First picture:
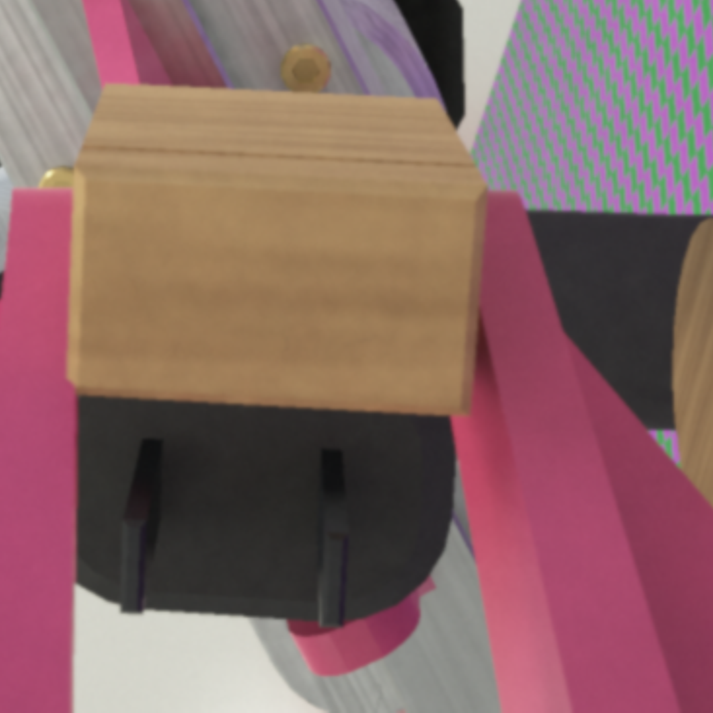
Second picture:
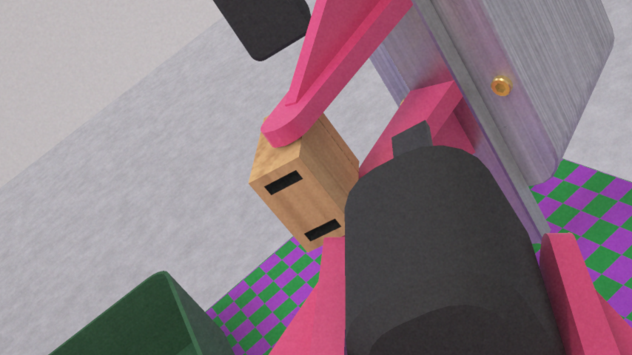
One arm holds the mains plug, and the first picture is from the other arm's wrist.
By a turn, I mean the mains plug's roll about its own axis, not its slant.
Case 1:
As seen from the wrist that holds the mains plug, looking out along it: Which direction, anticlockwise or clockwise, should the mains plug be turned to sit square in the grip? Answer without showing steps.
Clockwise
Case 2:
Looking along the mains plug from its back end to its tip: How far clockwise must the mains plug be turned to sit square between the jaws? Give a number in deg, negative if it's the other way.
30
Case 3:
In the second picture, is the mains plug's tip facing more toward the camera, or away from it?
Away
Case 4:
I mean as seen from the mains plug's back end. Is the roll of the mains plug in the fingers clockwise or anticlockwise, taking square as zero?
Anticlockwise
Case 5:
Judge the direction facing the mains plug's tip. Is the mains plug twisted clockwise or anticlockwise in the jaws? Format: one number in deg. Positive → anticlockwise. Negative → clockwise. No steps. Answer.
-30
